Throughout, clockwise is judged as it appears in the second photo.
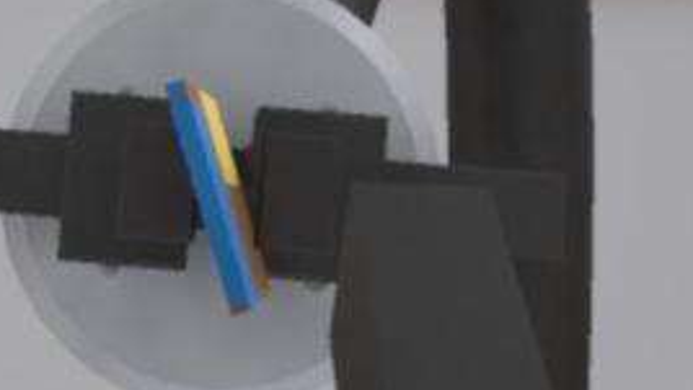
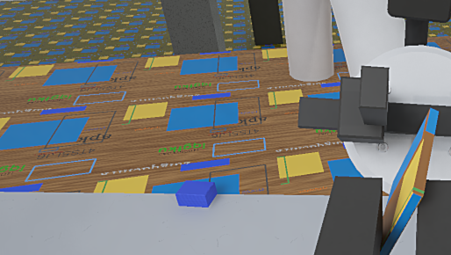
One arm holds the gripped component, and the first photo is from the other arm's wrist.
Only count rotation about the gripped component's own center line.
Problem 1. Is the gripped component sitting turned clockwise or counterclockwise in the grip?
clockwise
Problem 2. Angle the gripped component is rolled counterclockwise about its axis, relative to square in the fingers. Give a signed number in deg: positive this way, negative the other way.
-21
